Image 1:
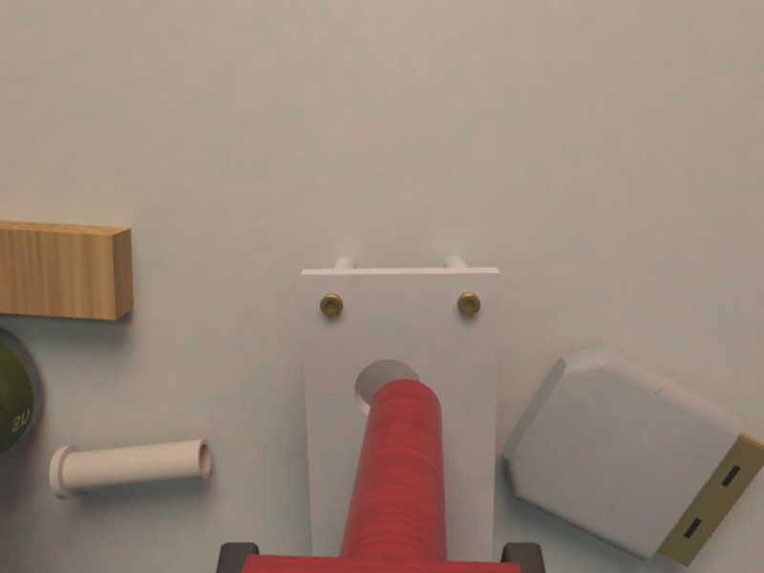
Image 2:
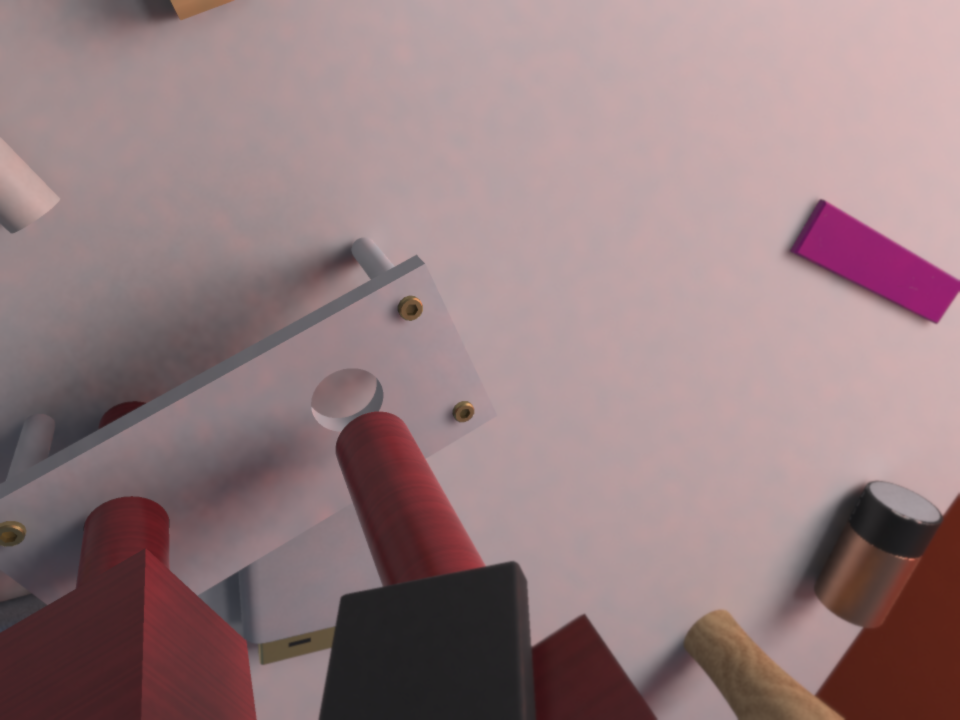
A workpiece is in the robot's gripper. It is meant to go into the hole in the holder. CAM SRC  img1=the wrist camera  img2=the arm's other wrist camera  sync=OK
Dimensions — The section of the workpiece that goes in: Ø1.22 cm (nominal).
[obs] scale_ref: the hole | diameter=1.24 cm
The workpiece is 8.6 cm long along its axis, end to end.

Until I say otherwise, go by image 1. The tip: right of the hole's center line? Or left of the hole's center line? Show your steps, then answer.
Tip at [405, 412], hole at [388, 391]
Gap along the axis ≈ 10.4 mm
Pushed straight in, it lands at [405, 389]
Its miss has a component of 16.8 px right
Scale that way ≈ 5.43 px/mm
Offset = 16.8 / 5.43 = 3.1 mm
So: Right

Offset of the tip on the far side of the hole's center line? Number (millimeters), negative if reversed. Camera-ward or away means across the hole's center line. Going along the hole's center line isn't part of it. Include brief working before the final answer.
Image 1: tip at [405, 412], hole at [388, 391]
Image 2: tip at [373, 444], hole at [348, 400]
Let g be the gap along the axis, d the offset away from image 1's camera, and s the offset to the right in image 1
s ≈ 3.1 mm
In image 1 it looks 3.5 mm out along the axis: 0.39 g + 0.92 d - 0.03 s = 3.5
In image 2 it looks 8.2 mm out along the axis: 0.54 g + 0.09 d + 0.84 s = 8.2
Solving: g = 10.5 mm, d = -0.5 mm
So: -0.5
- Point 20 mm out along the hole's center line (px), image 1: [386, 441]
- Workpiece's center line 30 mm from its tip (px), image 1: [397, 513]
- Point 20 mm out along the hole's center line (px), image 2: [379, 468]
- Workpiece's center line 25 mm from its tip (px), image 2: [419, 544]
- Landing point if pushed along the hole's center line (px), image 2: [358, 412]
